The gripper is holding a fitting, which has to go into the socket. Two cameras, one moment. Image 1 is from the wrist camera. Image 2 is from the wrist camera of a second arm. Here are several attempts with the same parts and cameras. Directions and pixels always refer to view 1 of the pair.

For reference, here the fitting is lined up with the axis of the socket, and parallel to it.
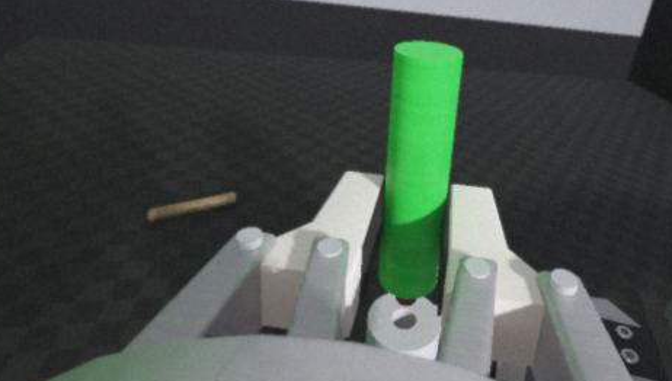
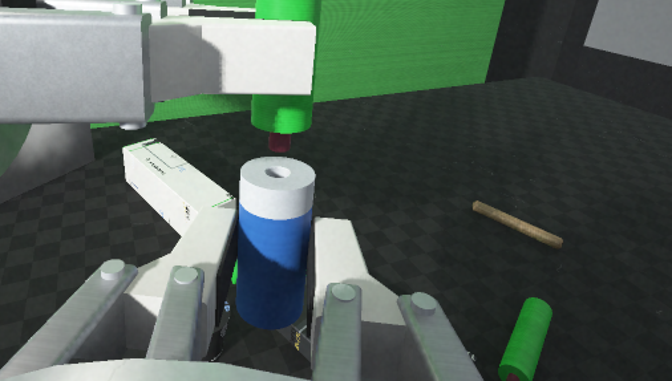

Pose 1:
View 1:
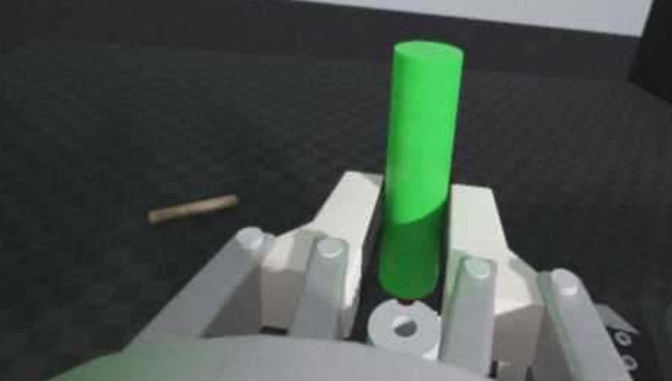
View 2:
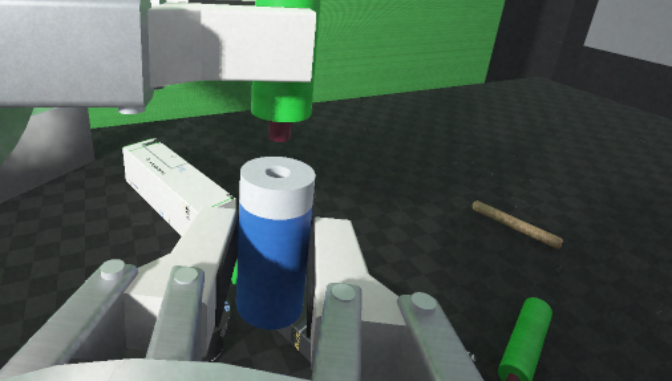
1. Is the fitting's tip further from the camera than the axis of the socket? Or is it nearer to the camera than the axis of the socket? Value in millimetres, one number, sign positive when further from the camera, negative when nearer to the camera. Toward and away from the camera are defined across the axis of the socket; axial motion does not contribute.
-0.1
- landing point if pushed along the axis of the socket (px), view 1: (403, 326)

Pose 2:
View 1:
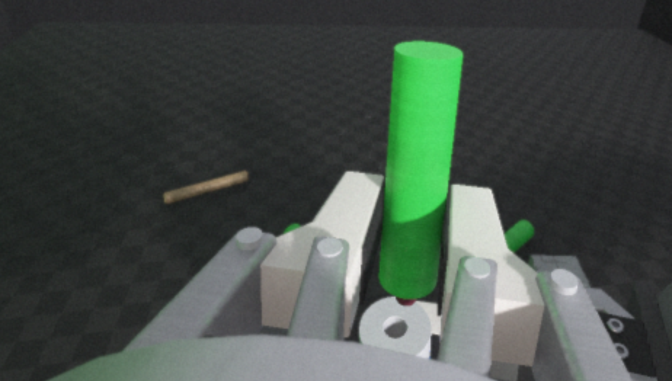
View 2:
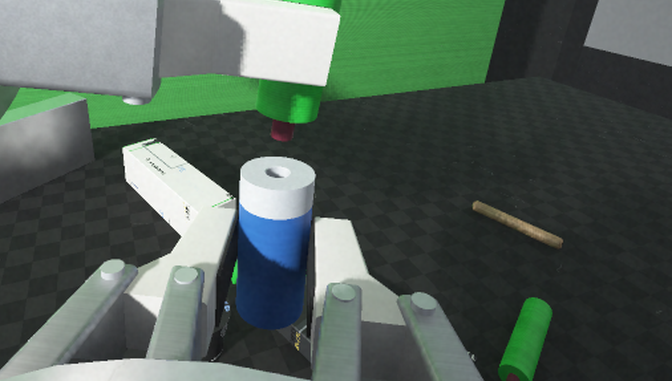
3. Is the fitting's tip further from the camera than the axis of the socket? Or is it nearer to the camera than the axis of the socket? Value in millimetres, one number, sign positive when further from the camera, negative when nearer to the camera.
-0.3
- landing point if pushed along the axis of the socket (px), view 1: (405, 328)

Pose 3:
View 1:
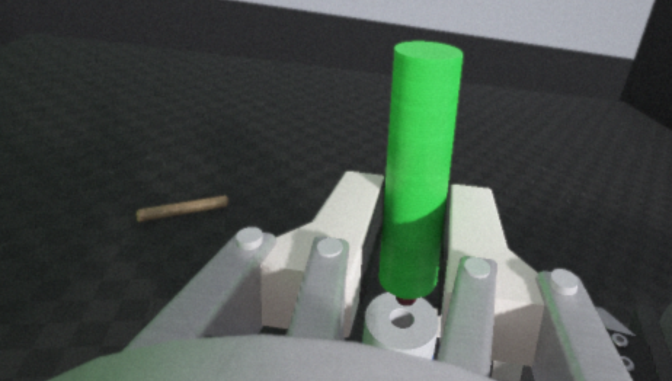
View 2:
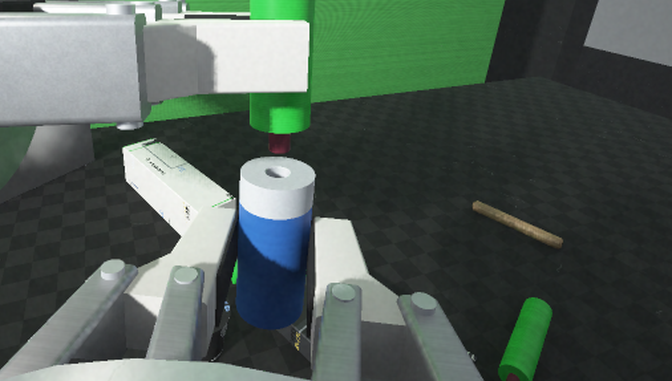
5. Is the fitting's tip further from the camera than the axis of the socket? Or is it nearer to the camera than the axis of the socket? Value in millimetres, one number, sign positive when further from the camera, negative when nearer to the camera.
0.0
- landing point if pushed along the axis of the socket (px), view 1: (403, 318)

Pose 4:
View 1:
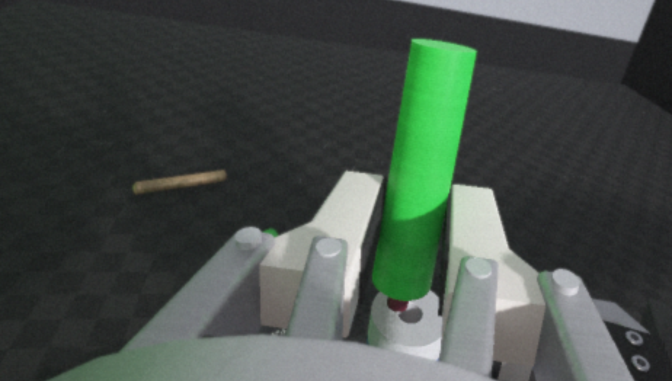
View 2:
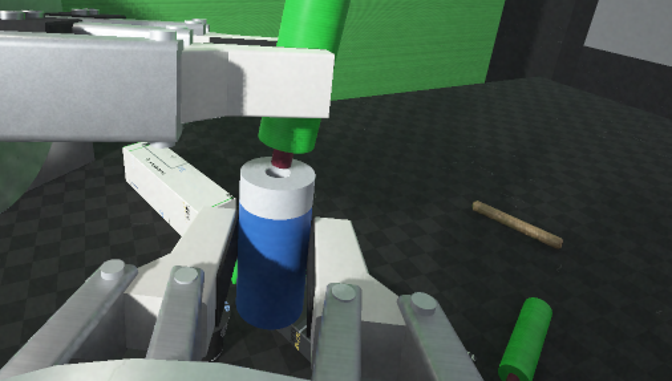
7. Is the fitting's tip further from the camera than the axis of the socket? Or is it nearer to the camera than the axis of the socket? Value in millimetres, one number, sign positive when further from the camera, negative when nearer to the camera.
0.9
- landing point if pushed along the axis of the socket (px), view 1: (396, 306)

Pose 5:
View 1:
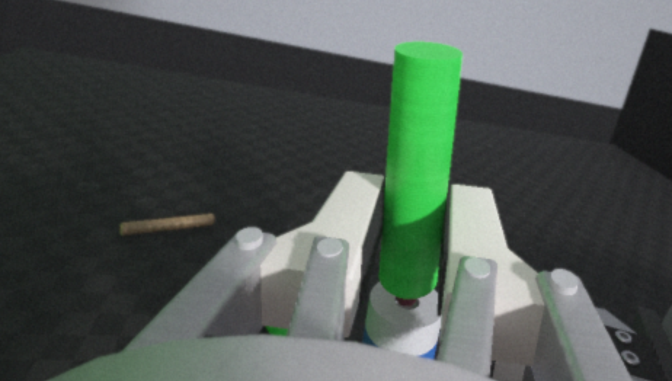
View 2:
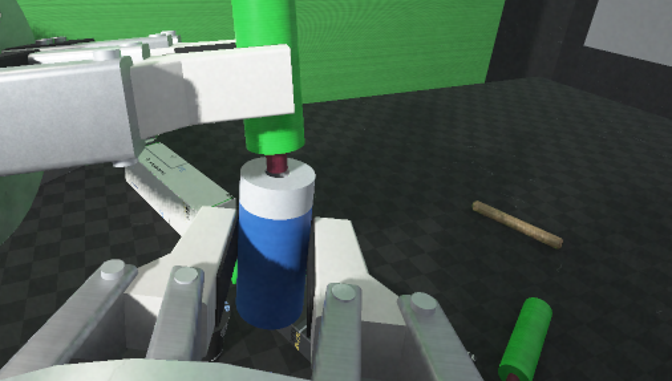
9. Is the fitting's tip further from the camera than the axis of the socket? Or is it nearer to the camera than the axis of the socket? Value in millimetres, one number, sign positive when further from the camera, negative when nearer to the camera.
-0.1
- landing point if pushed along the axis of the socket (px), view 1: (405, 300)
